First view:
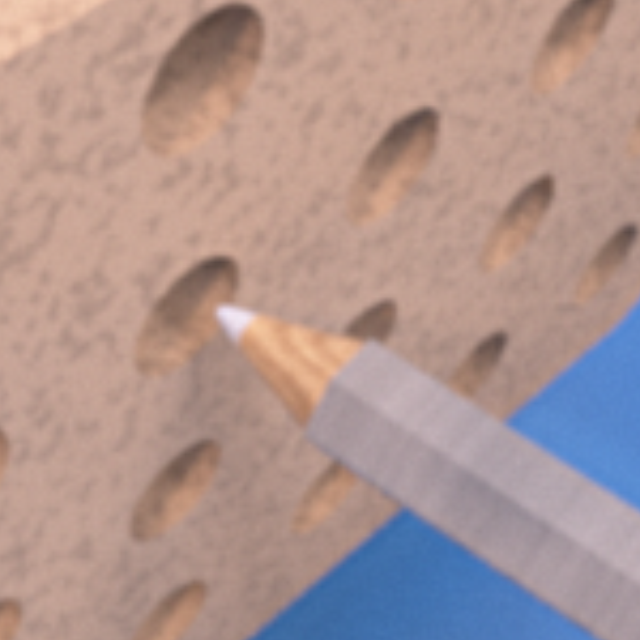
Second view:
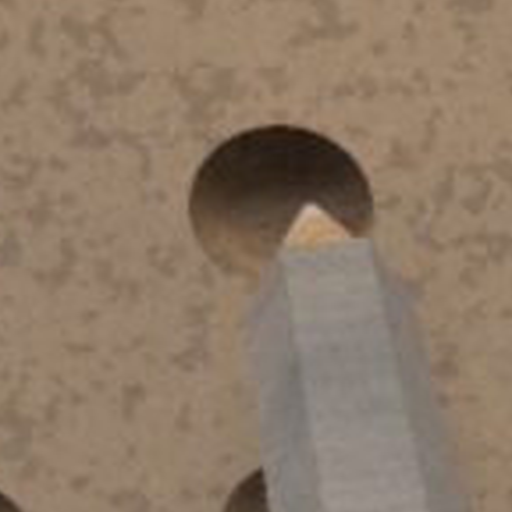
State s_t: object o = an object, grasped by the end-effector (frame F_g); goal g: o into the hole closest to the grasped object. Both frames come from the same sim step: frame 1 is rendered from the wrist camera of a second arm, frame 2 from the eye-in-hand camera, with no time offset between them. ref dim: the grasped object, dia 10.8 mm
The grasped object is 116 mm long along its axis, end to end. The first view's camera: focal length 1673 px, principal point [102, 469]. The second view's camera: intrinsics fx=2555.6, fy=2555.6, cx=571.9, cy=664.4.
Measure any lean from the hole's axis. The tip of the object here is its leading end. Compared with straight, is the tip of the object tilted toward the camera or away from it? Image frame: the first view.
The tip is tilted 3° toward the camera.

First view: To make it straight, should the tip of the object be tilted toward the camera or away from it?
The tip should be tilted 3° away from the camera.

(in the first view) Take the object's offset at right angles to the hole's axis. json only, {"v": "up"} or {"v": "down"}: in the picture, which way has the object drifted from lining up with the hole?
{"v": "up"}

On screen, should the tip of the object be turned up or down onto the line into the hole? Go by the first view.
up
